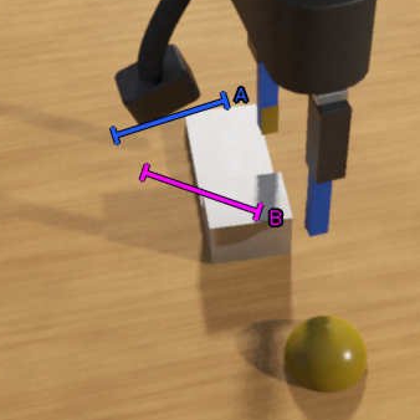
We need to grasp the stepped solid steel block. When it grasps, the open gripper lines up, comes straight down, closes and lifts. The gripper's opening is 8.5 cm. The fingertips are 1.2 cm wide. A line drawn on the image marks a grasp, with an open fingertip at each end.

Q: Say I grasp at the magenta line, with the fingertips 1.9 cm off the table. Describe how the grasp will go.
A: A finger hits the stepped solid steel block on the way in.
